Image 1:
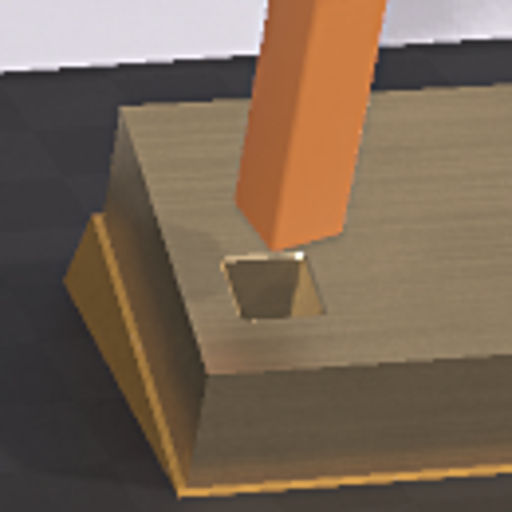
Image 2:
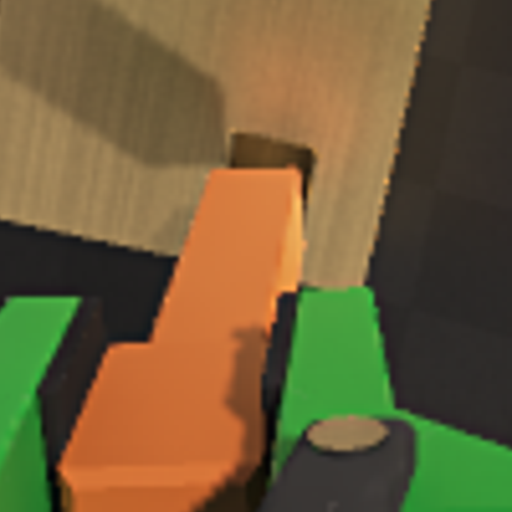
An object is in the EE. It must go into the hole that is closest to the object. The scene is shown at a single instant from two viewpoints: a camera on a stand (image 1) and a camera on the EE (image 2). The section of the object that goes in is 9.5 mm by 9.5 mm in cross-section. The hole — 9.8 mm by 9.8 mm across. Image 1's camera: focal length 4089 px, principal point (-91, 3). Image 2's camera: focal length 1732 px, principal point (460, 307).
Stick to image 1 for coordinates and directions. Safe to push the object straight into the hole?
No. Roll the object 15° clockwise, as seen from its tail end. Then guide it straight in.
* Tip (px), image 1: (287, 217)
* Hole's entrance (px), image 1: (273, 285)
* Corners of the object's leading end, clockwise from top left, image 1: (231, 200), (303, 180), (344, 234), (271, 254)
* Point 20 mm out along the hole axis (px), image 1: (299, 158)
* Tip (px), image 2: (257, 210)
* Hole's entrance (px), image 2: (265, 181)
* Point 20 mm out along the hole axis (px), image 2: (250, 237)
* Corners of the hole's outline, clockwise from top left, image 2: (231, 131), (316, 150), (298, 231), (214, 212)
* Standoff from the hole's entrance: 10.9 mm
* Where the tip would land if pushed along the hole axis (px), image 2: (265, 181)
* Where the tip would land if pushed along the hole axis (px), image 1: (273, 285)
